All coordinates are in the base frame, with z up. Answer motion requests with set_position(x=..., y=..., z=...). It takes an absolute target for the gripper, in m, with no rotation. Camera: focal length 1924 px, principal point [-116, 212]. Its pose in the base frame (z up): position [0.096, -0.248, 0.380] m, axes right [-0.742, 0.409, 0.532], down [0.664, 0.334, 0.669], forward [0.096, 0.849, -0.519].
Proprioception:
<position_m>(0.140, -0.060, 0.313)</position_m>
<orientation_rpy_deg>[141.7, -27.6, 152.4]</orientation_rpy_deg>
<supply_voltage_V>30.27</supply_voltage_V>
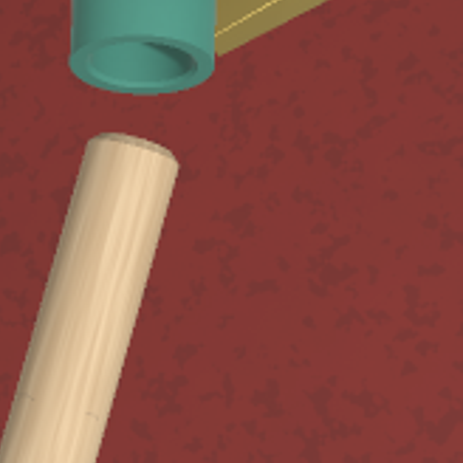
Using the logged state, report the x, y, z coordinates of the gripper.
(0.140, -0.060, 0.313)
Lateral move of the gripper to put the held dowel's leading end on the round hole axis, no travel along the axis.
set_position(x=0.139, y=-0.062, z=0.314)
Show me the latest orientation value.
[141.7, -27.6, 152.4]
